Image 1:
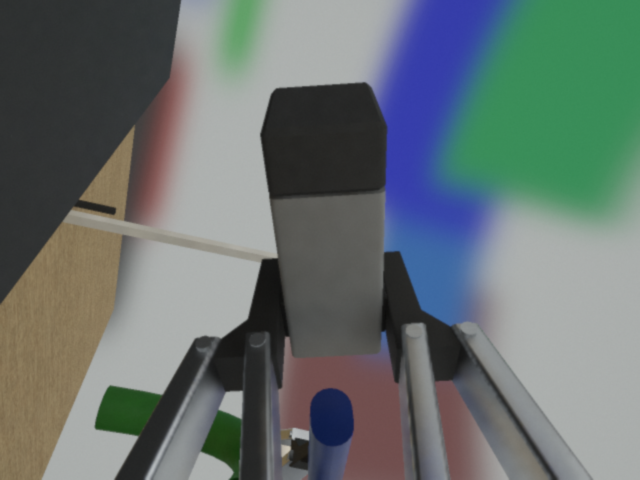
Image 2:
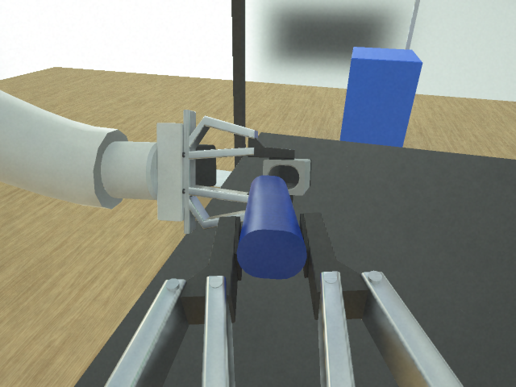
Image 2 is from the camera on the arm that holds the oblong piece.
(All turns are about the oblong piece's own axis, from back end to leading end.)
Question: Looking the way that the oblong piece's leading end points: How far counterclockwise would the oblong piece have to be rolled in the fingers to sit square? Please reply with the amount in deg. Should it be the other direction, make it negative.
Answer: +6
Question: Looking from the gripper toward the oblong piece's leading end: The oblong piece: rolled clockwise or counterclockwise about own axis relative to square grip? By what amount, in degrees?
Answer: clockwise, 6 degrees
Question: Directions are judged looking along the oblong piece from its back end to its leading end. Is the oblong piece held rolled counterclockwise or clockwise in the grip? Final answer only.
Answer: clockwise
